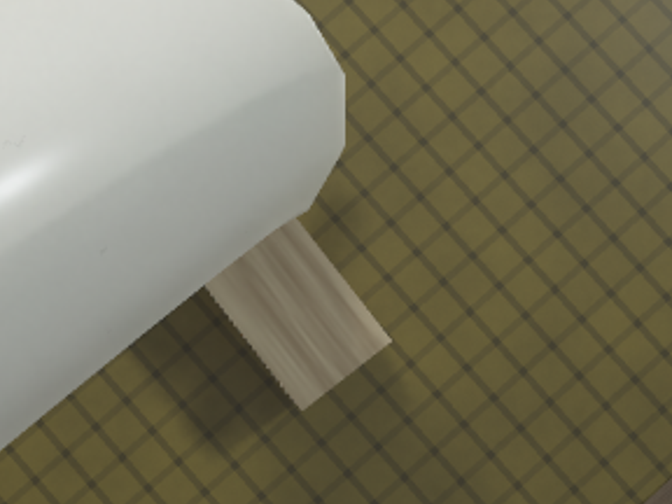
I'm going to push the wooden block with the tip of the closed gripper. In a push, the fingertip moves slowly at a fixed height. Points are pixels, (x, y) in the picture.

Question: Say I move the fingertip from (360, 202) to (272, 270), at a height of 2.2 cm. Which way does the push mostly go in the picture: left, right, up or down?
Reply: left

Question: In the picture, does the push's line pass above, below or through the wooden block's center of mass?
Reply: Above it

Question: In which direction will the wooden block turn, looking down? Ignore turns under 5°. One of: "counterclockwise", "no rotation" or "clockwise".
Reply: counterclockwise
